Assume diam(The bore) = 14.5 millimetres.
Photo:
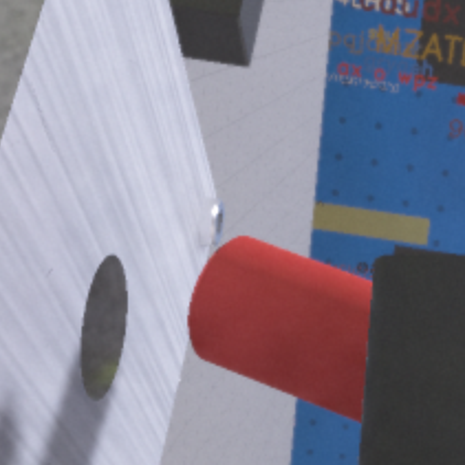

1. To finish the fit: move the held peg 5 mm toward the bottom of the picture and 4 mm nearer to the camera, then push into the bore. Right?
Not yet. Tilt the held peg's rear end 12 degrees toward the top of the picture and 16 degrees further from the camera, pivoting on its tip. Then make that move, and slide it straight in.
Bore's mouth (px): (105, 328)
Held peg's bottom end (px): (221, 296)
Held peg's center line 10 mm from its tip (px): (307, 329)
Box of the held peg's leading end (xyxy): [187, 240, 253, 351]
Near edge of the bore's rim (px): (82, 326)
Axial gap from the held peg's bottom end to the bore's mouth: 10 mm
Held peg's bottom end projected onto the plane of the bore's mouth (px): (121, 281)
